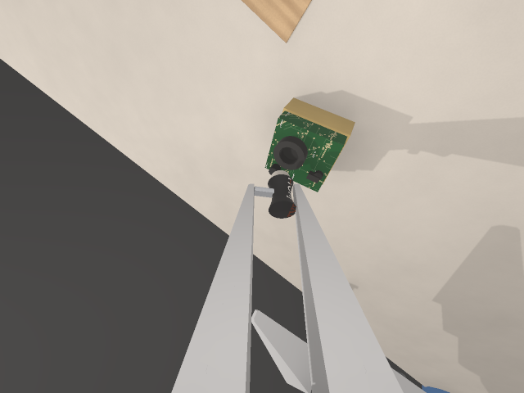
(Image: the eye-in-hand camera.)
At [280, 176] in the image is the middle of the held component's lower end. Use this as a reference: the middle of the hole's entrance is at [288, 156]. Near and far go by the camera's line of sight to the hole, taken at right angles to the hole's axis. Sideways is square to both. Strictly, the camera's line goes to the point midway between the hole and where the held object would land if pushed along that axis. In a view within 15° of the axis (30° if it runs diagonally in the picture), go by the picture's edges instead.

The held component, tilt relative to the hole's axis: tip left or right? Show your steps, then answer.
Tip at [280, 176]
30 mm back along its center line: [282, 209]
If it were straight, that would be at [262, 203]
The difference has a component of 19.8 px right
At about 1.57 px/mm, that's 19.8 / 1.57 = 12.6 mm
Its rear end leans asin(12.6 / 30) = 25° that way, so its tip points left
Answer: Left
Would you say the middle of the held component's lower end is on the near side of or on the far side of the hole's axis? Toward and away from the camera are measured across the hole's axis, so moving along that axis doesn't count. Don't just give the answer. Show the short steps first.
Tip at [280, 176], hole at [288, 156]
Gap along the axis ≈ 11.4 mm
Pushed straight in, it lands at [285, 168]
Its miss has a component of 11.6 px to the far side
Scale that way ≈ 1.08 px/mm
Offset = 11.6 / 1.08 = 10.7 mm
Answer: Far side
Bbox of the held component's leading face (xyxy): [271, 170, 288, 183]
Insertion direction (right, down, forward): [0.42, -0.63, 0.65]
